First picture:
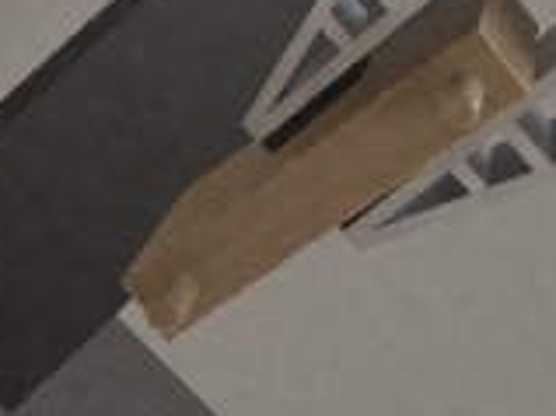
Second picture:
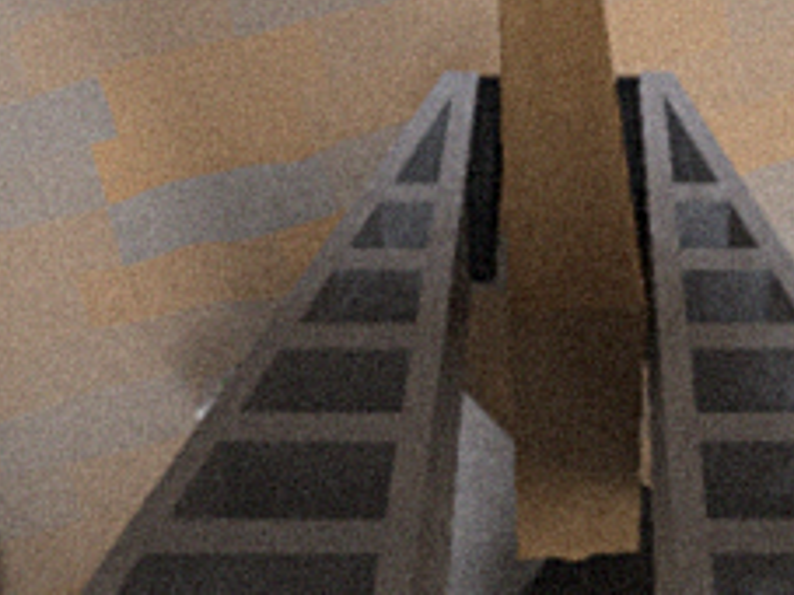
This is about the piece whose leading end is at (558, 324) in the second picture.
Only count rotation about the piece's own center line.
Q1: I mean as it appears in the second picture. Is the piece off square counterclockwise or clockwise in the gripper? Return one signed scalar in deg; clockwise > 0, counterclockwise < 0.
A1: -4

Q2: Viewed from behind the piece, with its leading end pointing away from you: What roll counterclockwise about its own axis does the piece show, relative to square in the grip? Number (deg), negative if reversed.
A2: 4

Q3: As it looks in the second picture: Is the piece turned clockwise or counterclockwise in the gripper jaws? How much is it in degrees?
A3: 4° counterclockwise

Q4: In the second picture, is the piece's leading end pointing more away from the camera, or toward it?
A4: away

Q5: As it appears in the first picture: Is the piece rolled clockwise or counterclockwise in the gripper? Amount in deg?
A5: 4° clockwise

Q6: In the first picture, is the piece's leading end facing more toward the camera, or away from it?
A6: toward
